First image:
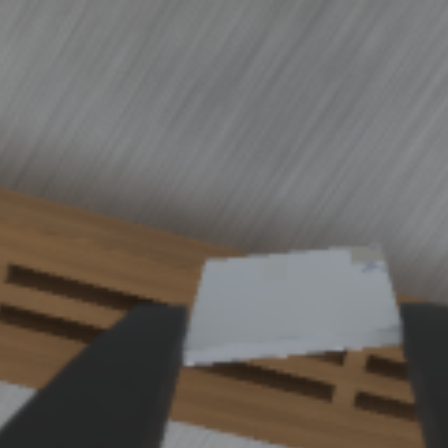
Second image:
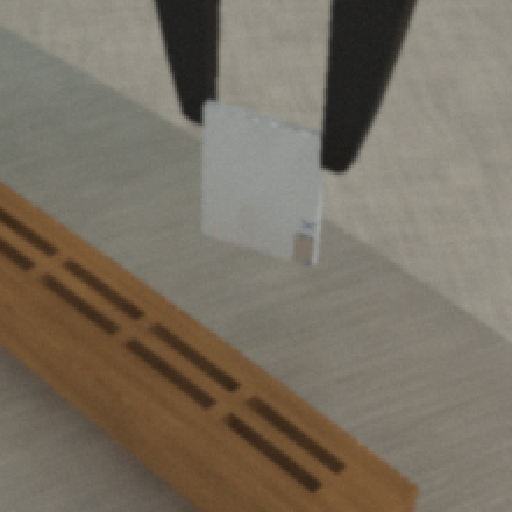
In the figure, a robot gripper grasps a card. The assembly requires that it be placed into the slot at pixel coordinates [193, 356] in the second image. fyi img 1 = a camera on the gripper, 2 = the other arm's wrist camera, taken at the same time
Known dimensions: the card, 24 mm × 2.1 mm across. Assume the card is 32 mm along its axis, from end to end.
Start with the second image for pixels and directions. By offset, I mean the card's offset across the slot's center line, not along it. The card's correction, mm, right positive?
-12.5 mm
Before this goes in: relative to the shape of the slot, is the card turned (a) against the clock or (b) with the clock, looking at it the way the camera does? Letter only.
a
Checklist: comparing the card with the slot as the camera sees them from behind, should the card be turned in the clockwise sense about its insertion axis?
Yes
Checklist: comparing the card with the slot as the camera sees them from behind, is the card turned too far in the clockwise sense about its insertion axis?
No
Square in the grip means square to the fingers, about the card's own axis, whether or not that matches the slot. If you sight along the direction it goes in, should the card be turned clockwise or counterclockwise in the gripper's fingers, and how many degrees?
Clockwise, 6 degrees
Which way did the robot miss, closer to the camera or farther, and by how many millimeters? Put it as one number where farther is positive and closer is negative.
+14.4 mm
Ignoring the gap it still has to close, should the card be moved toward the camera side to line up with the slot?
Yes
